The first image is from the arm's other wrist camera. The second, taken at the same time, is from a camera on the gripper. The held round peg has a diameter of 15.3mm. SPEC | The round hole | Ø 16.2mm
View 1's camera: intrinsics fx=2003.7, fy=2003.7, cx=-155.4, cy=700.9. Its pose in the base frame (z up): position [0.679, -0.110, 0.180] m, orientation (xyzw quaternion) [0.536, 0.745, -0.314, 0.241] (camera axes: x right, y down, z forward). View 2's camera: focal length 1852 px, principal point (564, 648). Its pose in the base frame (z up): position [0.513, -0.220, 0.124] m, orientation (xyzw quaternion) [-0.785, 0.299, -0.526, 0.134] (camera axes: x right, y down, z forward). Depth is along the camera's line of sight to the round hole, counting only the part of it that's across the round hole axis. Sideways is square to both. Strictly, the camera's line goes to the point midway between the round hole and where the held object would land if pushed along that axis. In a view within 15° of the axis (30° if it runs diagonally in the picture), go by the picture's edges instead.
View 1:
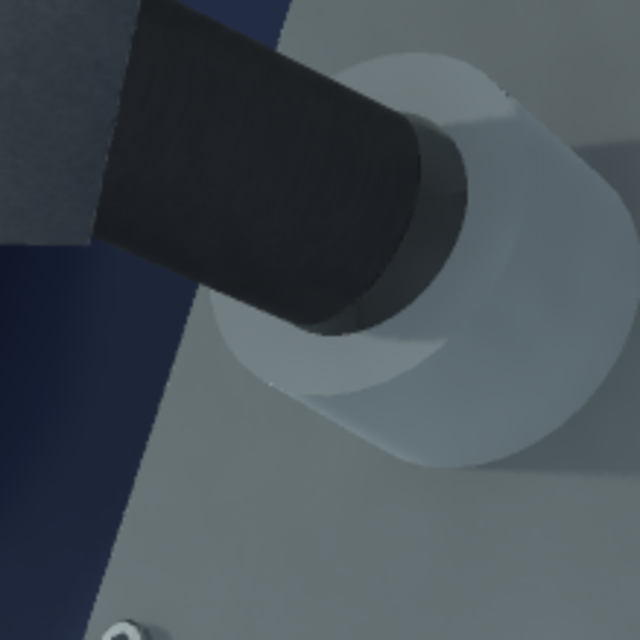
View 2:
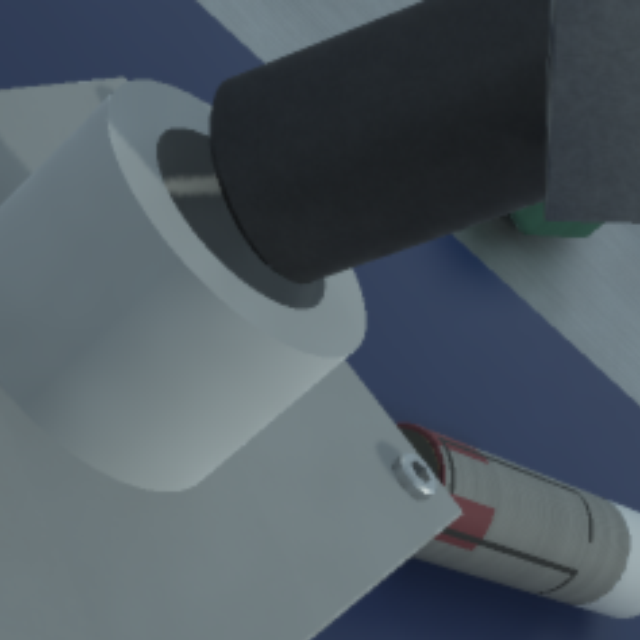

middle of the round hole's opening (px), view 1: (359, 223)
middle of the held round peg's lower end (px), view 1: (348, 222)
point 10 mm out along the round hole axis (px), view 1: (280, 166)
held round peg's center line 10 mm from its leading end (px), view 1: (231, 167)
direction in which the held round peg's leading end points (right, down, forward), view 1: [0.88, 0.27, 0.40]
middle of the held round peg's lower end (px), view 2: (262, 184)
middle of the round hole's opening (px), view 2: (243, 218)
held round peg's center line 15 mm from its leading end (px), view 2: (446, 116)
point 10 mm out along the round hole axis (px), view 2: (339, 130)
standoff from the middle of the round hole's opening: 0.002 m
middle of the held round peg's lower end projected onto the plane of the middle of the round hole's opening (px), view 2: (239, 206)
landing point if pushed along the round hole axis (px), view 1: (367, 235)

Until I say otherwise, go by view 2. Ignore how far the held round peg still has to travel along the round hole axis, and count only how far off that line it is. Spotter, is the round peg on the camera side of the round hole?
No

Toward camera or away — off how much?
1 mm away from the camera.

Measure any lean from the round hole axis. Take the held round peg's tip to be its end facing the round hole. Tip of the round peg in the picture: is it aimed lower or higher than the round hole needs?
higher

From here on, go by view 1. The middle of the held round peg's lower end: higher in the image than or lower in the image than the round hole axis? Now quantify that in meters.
0.000 m

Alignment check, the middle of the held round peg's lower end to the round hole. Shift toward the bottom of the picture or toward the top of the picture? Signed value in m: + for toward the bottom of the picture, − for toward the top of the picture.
0.000
